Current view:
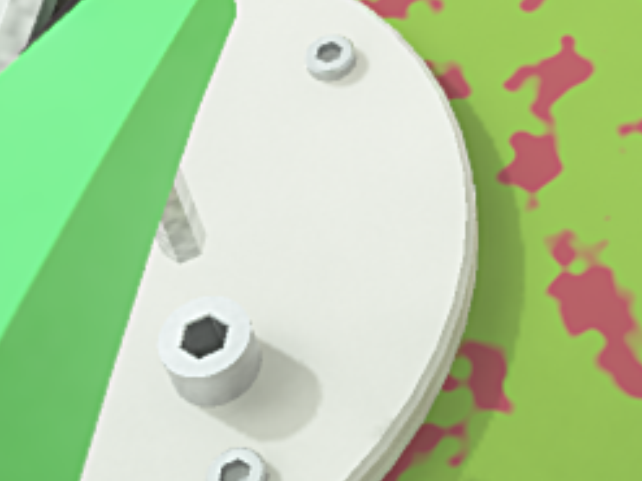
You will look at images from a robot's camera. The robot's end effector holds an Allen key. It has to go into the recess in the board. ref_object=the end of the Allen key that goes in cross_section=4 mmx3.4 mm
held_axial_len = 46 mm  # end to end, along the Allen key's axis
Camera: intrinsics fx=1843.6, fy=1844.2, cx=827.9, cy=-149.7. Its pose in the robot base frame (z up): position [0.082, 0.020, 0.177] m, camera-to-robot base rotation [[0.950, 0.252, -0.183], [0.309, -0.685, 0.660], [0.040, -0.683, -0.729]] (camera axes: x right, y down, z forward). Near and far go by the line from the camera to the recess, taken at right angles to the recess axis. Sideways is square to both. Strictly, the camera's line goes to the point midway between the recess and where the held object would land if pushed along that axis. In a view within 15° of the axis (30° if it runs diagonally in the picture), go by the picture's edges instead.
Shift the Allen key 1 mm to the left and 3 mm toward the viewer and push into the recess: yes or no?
Yes. It's already straight, so go ahead.

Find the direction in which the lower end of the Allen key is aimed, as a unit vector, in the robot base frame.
[0.00, 0.00, -1.00]

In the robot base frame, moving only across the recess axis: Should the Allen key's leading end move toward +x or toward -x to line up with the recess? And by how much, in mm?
+x, 1 mm

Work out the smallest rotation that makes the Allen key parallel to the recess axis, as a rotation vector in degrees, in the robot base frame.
[0, 0, 0]

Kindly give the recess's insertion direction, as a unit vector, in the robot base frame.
[0.00, 0.00, -1.00]

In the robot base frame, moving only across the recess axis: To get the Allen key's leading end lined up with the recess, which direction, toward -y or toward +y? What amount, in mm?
-y, 3 mm

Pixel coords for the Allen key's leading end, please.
(185, 246)

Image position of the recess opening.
(204, 335)

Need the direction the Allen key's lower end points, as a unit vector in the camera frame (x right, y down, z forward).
[-0.04, 0.68, 0.73]

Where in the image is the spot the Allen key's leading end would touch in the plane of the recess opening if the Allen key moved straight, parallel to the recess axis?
(210, 307)

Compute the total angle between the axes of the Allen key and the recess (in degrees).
0 degrees
